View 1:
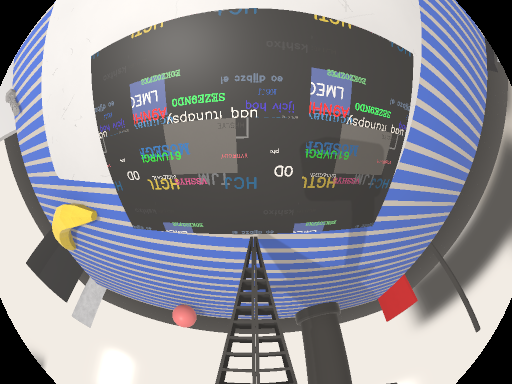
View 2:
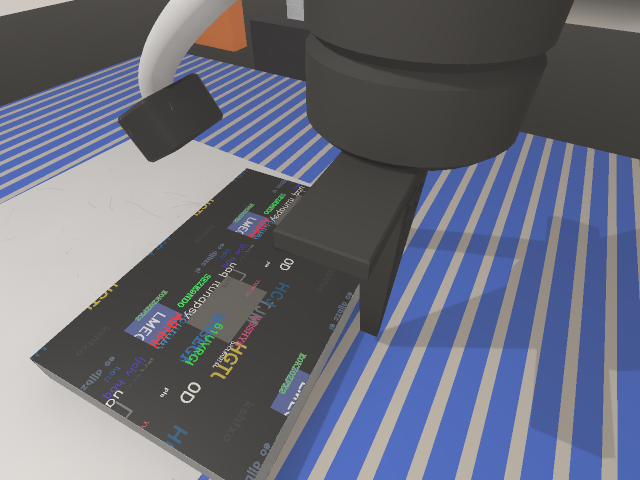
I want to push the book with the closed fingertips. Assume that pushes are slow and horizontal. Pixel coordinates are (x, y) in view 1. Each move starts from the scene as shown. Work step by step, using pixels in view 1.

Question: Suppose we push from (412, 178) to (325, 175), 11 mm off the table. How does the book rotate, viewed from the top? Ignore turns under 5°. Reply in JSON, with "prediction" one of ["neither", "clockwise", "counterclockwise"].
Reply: Center of mass: (251, 131)
Looking along the push, its line passes 26 mm left of the center of mass.
Pushing on the left turns it clockwise.
Answer: {"prediction": "clockwise"}

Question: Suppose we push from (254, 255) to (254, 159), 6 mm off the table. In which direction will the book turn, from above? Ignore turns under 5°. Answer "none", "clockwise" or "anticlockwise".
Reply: Center of mass: (251, 131)
Looking along the push, its line passes 1 mm right of the center of mass.
That leaves almost no lever to turn it.
Answer: none
